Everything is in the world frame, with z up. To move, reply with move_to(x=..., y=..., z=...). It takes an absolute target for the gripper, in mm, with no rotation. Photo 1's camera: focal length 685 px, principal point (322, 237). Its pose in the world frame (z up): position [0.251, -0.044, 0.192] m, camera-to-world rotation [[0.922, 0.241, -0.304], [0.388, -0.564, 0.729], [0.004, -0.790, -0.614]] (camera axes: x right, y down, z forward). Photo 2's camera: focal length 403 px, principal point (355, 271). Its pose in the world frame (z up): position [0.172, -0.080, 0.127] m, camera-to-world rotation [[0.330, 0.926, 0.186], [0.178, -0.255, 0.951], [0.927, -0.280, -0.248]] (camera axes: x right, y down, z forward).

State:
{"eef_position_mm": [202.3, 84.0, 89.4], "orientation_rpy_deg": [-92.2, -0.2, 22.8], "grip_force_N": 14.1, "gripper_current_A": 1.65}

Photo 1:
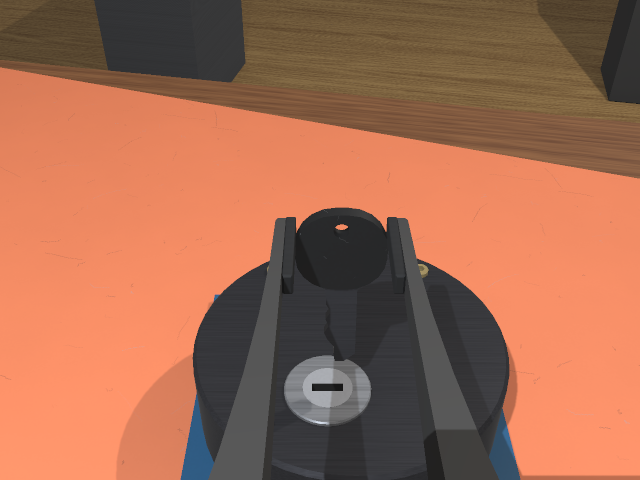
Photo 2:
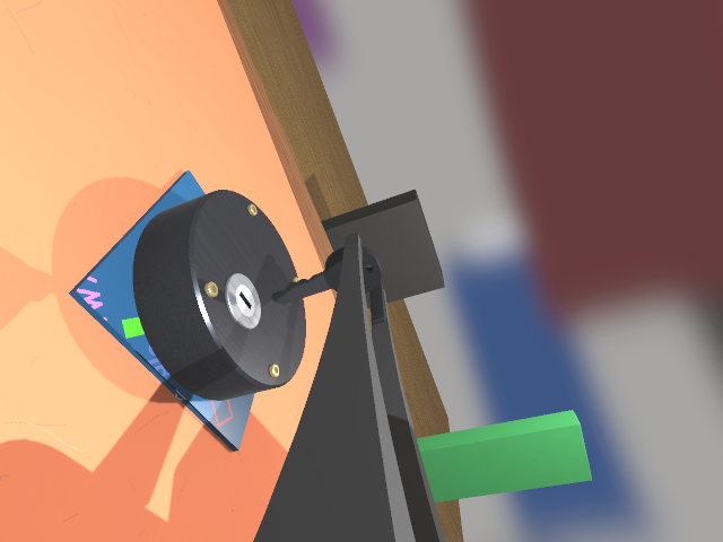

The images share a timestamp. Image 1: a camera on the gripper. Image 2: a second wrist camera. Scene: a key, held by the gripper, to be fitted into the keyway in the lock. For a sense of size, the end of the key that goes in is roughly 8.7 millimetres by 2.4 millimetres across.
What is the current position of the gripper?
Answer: [202.3, 84.0, 89.4]
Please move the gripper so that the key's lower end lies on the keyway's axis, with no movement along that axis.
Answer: move_to(x=199.6, y=82.3, z=89.4)
